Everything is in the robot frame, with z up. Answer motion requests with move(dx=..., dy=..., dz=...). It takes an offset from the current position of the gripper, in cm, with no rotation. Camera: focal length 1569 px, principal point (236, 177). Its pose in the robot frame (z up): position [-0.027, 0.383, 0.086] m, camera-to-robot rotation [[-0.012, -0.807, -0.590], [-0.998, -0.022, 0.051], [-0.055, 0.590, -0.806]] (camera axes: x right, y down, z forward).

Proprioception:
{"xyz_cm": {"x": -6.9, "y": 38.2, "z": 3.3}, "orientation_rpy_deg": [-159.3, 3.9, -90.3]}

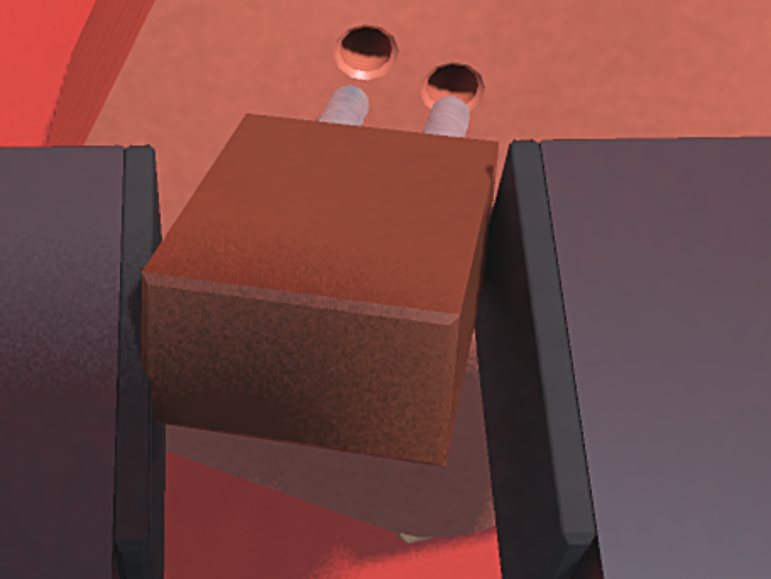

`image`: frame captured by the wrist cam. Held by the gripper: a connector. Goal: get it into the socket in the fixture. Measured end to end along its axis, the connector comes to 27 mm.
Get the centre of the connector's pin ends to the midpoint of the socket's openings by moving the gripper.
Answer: move(dx=0.0, dy=-0.1, dz=-0.3)

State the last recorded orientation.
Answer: [-159.3, 3.9, -90.3]

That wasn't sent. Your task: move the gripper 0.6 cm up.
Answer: move(dx=0.0, dy=0.0, dz=0.6)
